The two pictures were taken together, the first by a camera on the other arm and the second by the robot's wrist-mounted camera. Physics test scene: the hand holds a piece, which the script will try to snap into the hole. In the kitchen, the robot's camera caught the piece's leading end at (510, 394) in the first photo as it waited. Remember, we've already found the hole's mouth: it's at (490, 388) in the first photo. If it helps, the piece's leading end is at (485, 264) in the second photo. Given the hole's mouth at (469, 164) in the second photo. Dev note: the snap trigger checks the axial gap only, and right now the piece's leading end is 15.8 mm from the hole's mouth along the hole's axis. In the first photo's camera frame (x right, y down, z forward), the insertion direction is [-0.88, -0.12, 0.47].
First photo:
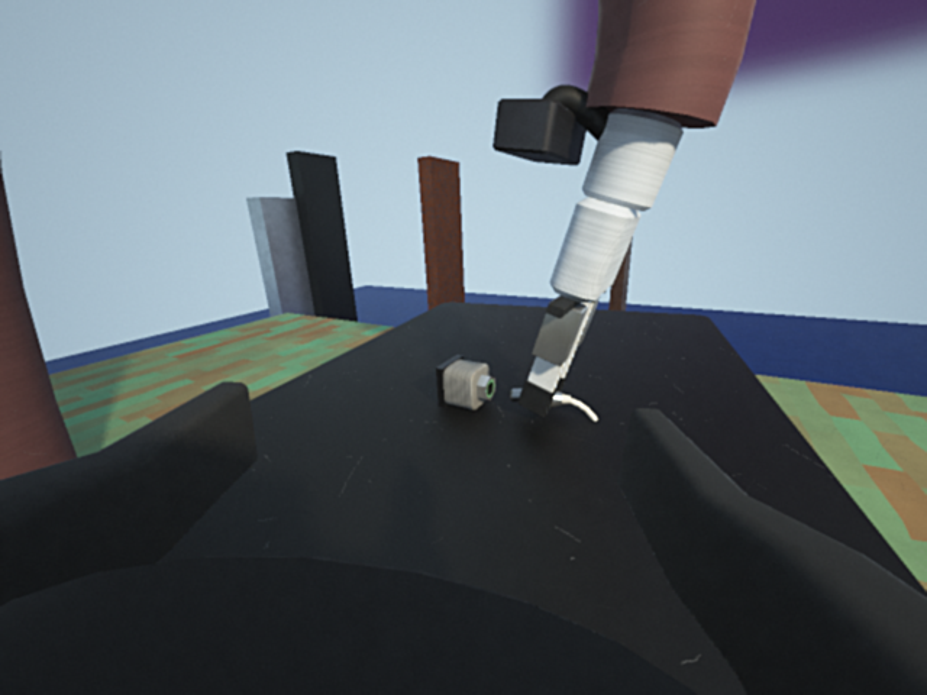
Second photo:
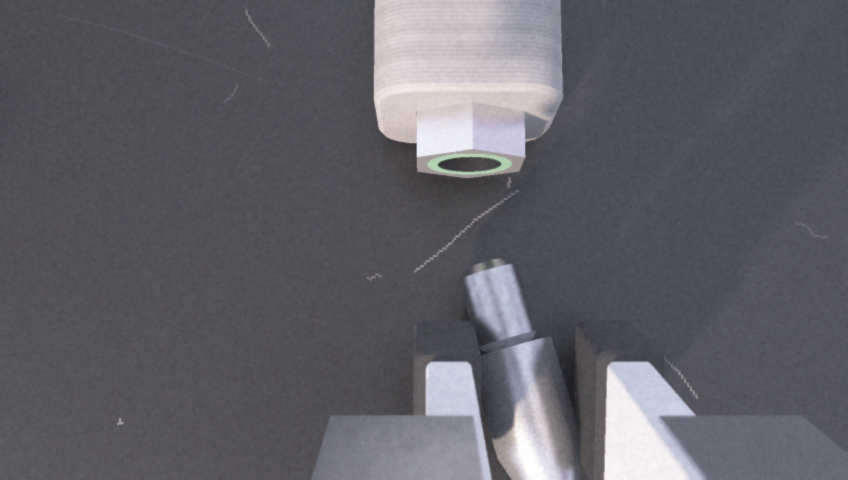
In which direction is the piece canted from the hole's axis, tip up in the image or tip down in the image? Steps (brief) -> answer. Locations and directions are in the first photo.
Tip at (510, 394)
30 mm back along its center line: (552, 398)
If it were straight, that would be at (550, 402)
The difference has a component of 5.1 px up in the image
At about 1.4 px/mm, that's 5.1 / 1.4 = 3.6 mm
Its back end leans asin(3.6 / 30) = 7° that way, so its tip points down in the image
Answer: down
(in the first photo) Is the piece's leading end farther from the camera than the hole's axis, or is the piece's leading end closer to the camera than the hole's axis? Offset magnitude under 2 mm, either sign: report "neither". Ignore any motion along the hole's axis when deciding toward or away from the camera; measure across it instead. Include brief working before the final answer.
The first photo: tip at (510, 394), hole at (490, 388)
The second photo: tip at (485, 264), hole at (469, 164)
Let g be the gap along the axis, d the offset away from the first photo's camera, and s the offset downward in the first photo
s ≈ 1.6 mm
In the first photo it looks 15.9 mm out along the axis: 0.91 g + 0.41 d = 15.9
In the second photo it looks 2.4 mm across the axis (right is positive): 0.86 d - 0.52 s = 2.4
Solving: g = 15.8 mm, d = 3.8 mm
Answer: farther
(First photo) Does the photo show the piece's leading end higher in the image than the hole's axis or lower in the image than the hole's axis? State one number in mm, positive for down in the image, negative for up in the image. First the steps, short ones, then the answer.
Tip at (510, 394), hole at (490, 388)
Gap along the axis ≈ 15.8 mm
Pushed straight in, it lands at (491, 390)
Its miss has a component of 2.1 px down in the image
Scale that way ≈ 1.32 px/mm
Offset = 2.1 / 1.32 = 1.6 mm
Answer: +1.6
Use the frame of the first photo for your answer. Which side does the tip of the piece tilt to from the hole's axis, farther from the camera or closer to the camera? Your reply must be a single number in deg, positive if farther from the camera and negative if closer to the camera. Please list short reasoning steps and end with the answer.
If it were straight, the piece would be seen about 69° from end-on
It's seen about 83° from end-on
Its back end leans 83 - 69 = 14° farther from the camera, so its tip points closer to the camera
Answer: -14
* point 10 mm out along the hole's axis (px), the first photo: (502, 390)
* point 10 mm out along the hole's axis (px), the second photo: (470, 225)
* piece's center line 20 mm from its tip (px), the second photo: (520, 384)
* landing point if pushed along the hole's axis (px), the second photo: (484, 169)
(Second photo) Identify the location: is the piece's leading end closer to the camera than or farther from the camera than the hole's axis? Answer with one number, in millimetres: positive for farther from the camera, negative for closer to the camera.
+3.3
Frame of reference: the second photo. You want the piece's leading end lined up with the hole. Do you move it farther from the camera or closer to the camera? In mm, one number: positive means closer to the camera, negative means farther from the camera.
+3.3
